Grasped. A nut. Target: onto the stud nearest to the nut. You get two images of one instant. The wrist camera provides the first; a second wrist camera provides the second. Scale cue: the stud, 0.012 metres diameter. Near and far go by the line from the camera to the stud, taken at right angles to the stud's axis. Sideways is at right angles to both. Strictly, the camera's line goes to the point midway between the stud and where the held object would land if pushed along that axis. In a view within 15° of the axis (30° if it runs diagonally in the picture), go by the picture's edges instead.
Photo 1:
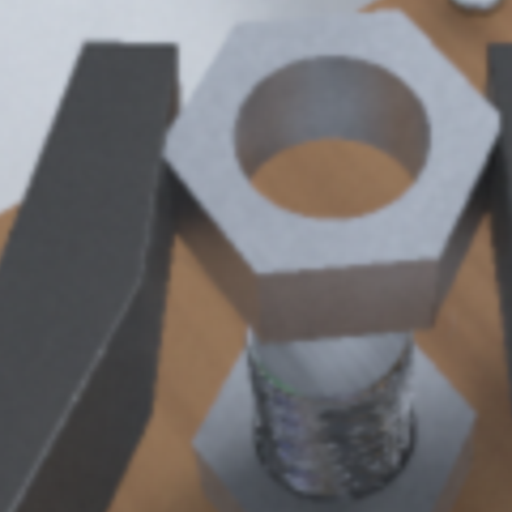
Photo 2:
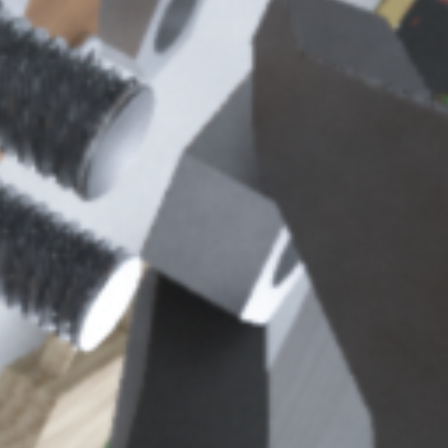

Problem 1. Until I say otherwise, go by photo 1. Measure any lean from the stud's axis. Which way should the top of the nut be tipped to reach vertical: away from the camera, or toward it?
away
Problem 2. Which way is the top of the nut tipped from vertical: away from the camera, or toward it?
toward
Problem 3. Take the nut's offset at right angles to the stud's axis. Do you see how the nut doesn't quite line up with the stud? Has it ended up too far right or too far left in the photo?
It's ended up too far right.
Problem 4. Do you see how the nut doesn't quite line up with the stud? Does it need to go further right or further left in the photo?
It needs to go further left.
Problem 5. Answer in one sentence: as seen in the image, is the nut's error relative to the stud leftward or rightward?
Its error is rightward.
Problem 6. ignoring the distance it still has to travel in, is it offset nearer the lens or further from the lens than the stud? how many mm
further from the lens, 5.2 mm
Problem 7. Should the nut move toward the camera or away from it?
toward
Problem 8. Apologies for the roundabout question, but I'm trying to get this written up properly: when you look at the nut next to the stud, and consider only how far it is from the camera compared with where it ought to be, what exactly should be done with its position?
Move it closer to the camera
